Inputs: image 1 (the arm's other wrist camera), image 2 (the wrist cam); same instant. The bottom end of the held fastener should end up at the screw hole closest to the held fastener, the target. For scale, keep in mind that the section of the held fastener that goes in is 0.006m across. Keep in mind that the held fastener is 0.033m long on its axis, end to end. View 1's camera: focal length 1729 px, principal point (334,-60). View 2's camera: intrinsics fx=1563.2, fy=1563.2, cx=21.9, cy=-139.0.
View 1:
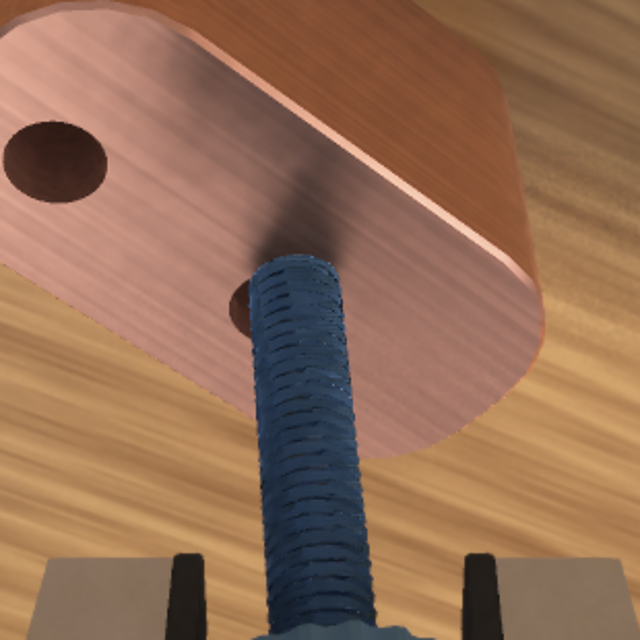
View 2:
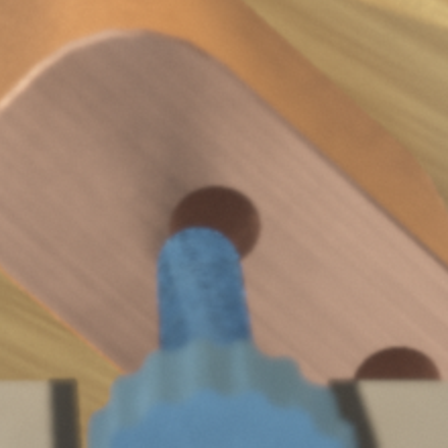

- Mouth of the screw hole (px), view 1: (278,309)
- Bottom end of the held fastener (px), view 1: (294,282)
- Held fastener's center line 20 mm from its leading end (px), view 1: (317,566)
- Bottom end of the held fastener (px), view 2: (198,267)
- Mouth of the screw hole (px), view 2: (215,227)
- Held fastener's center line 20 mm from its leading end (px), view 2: (212,402)
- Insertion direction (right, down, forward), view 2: [0.01, -0.26, 0.97]
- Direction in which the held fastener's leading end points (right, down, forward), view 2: [0.07, -0.13, 0.99]
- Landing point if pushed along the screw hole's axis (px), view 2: (197,263)
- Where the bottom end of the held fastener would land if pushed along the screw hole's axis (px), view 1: (294,276)

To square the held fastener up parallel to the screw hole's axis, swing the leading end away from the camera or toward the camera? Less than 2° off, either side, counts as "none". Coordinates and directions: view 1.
Away

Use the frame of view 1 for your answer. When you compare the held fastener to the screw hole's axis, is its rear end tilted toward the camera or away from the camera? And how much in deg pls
Away, 8°

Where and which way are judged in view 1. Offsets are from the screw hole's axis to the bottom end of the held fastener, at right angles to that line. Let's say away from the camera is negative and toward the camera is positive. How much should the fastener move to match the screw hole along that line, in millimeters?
-3 mm

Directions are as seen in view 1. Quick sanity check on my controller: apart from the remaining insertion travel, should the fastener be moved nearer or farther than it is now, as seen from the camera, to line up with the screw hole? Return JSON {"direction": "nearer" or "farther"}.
{"direction": "farther"}

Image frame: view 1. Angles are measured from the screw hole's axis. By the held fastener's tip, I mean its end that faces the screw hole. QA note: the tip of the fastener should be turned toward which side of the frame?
Right

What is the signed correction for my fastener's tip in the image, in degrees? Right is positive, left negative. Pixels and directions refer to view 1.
4°
